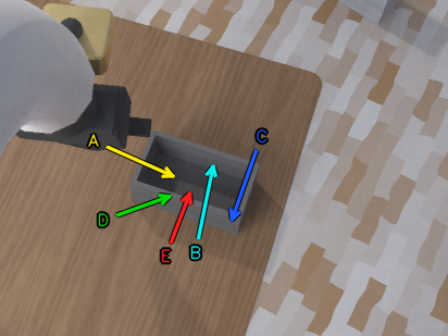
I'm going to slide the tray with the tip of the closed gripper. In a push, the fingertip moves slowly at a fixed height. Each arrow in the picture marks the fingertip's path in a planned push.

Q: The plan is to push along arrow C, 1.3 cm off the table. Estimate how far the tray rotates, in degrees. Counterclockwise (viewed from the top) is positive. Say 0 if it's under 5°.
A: -51

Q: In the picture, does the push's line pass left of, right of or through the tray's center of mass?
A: Right of it
